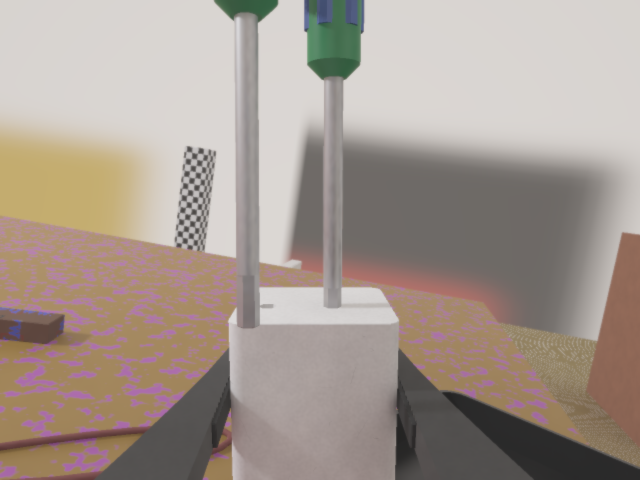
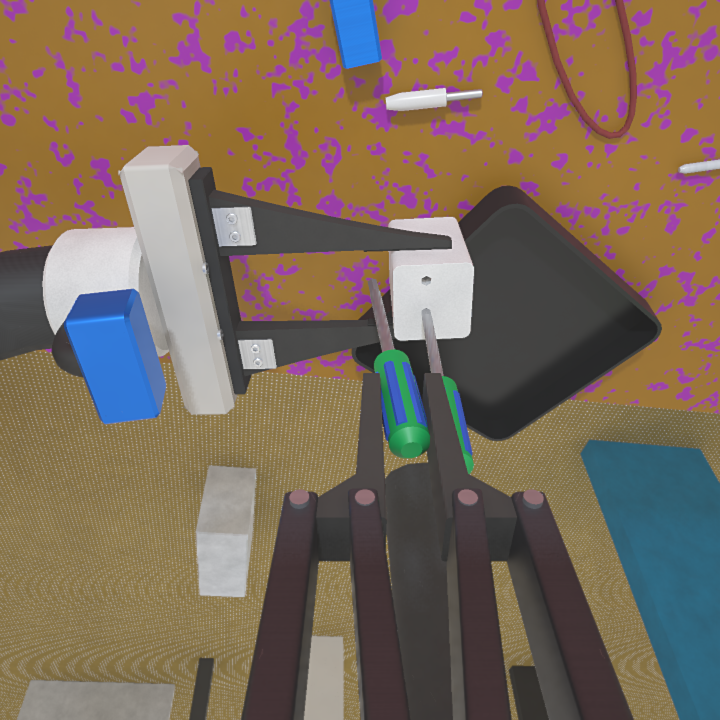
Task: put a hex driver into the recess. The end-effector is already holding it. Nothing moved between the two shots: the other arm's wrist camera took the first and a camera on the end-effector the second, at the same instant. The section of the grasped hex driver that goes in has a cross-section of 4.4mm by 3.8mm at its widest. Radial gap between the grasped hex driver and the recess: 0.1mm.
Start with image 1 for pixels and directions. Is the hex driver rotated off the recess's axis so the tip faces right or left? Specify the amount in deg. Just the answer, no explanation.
Left, 1 degree
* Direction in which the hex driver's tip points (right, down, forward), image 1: [0.00, 1.00, 0.05]
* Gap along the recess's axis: 2.2 mm
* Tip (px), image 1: (248, 326)
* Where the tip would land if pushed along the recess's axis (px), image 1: (248, 337)

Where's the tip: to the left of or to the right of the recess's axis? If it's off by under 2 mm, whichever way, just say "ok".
Left

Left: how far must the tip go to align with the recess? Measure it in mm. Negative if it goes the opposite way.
-4.2
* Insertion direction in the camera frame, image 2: [0.00, -0.57, 0.82]
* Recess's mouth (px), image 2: (426, 280)

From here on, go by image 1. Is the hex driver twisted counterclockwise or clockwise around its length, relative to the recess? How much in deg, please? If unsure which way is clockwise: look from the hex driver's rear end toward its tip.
Counterclockwise, 11 degrees

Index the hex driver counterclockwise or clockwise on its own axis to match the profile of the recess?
Clockwise
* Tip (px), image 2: (372, 282)
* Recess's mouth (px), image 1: (267, 306)
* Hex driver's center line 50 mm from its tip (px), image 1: (246, 59)
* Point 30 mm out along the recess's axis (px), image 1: (266, 179)

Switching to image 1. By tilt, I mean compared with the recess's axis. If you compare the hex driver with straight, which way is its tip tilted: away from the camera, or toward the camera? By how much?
Toward the camera, 5 degrees

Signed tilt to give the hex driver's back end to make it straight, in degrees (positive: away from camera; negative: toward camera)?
-5°
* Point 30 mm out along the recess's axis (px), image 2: (433, 316)

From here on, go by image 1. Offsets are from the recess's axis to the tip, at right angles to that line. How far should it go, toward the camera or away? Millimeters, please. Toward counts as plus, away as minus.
-22.4 mm

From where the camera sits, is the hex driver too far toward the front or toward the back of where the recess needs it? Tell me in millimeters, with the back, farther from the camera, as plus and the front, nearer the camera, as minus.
-22.4 mm
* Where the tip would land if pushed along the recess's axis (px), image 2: (372, 280)
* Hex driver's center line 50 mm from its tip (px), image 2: (387, 347)
